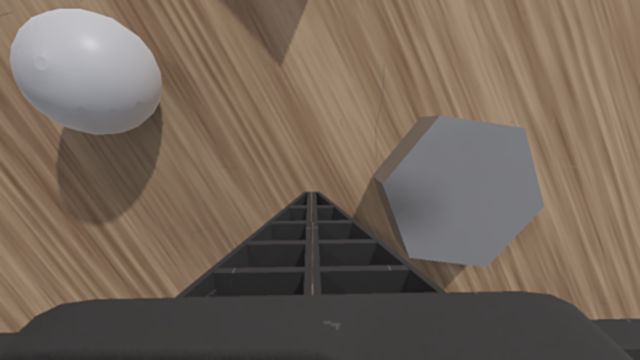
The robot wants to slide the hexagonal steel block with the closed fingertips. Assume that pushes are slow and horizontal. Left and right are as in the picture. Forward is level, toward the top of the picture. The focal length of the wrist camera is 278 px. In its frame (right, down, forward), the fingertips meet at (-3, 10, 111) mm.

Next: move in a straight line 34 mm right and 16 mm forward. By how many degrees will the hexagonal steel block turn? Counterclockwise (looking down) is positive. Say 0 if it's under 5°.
-18

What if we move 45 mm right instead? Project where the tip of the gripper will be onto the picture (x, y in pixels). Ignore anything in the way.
(423, 204)

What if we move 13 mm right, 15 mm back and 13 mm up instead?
(348, 254)
